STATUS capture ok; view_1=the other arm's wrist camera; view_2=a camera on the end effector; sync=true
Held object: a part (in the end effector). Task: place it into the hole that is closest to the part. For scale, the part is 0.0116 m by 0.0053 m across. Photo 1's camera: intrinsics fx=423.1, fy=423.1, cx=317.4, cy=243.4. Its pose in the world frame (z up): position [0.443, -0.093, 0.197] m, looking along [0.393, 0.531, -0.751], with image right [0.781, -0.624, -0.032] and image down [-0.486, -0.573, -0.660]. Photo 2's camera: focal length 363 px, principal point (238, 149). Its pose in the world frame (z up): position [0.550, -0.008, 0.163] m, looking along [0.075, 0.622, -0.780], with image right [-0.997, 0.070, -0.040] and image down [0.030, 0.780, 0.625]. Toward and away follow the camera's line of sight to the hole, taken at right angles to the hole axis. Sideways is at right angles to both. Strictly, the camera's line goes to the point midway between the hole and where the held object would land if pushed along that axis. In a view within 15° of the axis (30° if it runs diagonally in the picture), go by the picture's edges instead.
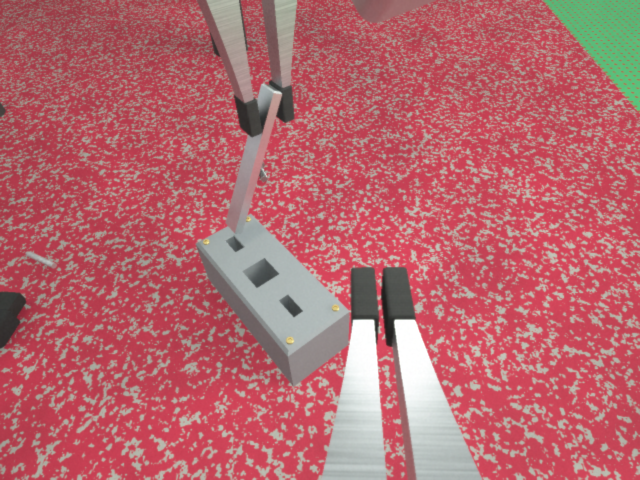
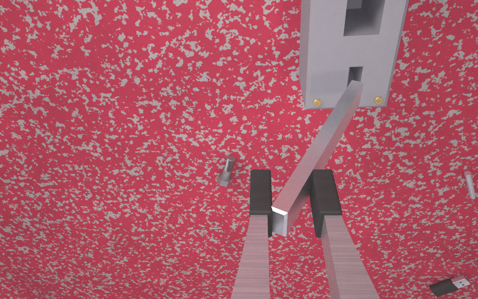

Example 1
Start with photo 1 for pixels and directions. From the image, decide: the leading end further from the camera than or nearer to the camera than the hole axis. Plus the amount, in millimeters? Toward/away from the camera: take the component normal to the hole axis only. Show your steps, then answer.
Photo 1: leading end at (233, 229), hole at (234, 243)
Photo 2: leading end at (356, 91), hole at (354, 79)
Let g be the gap along the axis, d the offset away from photo 1's camera, and s the offset to the right in photo 1
s ≈ 1.7 mm
In photo 1 it looks 8.6 mm out along the axis: 0.68 g + 0.73 d = 8.6
In photo 2 it looks -1.7 mm across the axis (right is positive): -0.73 d - 0.68 s = -1.7
Solving: g = 11.8 mm, d = 0.7 mm
Final answer: Further, 0.7 mm
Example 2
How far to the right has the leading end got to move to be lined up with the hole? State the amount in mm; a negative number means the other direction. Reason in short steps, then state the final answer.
Leading end at (233, 229), hole at (234, 243)
Gap along the axis ≈ 11.8 mm
Pushed straight in, it lands at (236, 242)
Its miss has a component of 2.8 px to the right
Scale that way ≈ 1.63 px/mm
Offset = 2.8 / 1.63 = 1.7 mm
Final answer: -1.7
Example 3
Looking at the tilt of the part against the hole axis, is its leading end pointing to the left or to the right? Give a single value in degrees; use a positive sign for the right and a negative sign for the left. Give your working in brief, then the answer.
Leading end at (233, 229)
50 mm back along its center line: (254, 152)
If it were straight, that would be at (215, 162)
The difference has a component of 40.5 px to the right
At about 1.9 px/mm, that's 40.5 / 1.9 = 21.3 mm
Its back end leans asin(21.3 / 50) = 25° that way, so its leading end points to the left
Final answer: -25
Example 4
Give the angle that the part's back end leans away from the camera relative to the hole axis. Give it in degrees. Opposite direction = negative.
+11
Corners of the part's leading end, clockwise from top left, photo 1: (226, 224), (232, 224), (240, 233), (234, 233)
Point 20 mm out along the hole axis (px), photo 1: (228, 220)
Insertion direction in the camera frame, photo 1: [0.03, 0.66, 0.75]
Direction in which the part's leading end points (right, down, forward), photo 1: [-0.32, 0.81, 0.48]
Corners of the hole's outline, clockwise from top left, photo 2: (350, 67), (363, 67), (359, 90), (347, 90)
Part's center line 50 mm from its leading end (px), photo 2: (318, 155)
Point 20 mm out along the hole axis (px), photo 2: (364, 100)
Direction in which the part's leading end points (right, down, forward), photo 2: [0.49, -0.58, 0.65]
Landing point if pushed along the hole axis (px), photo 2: (351, 79)
